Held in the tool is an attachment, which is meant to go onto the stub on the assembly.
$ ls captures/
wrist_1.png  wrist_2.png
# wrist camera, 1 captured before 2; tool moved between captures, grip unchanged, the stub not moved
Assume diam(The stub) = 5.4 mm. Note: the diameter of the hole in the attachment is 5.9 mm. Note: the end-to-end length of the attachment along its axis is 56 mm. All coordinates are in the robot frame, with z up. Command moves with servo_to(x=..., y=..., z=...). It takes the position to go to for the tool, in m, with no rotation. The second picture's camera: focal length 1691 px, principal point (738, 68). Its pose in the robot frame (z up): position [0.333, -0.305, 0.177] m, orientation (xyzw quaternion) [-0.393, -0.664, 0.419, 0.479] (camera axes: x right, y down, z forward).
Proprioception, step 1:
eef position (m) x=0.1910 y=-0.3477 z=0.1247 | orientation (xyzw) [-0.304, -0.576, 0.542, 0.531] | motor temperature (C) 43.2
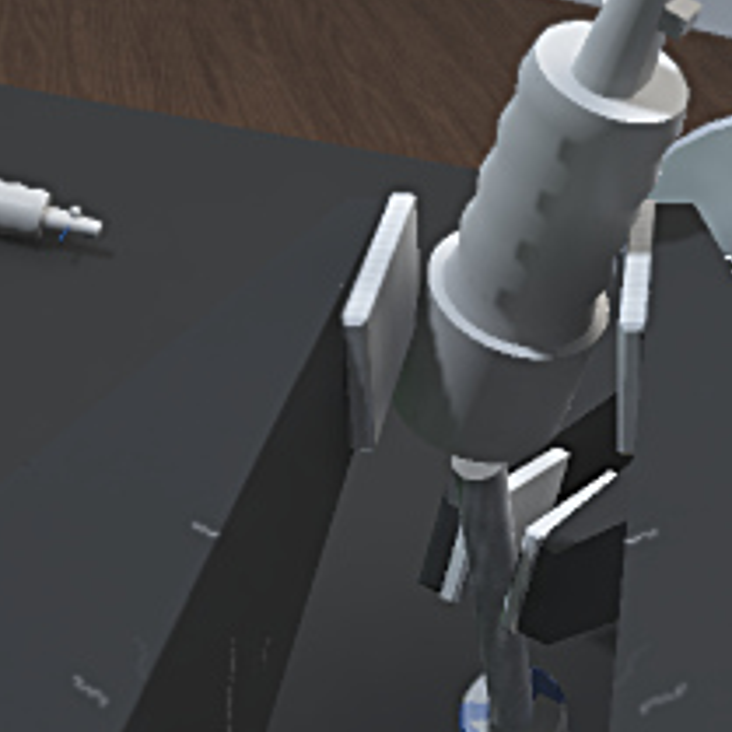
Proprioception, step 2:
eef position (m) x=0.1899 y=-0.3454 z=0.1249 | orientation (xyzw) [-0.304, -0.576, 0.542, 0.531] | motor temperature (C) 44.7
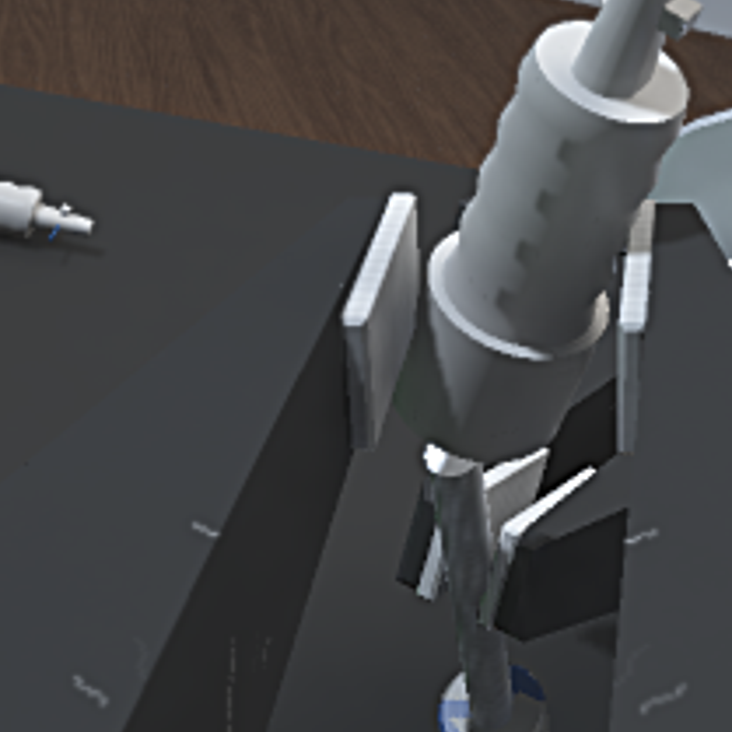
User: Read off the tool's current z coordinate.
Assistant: 0.1249
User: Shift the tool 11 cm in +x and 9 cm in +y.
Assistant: servo_to(x=0.2999, y=-0.2554, z=0.1249)
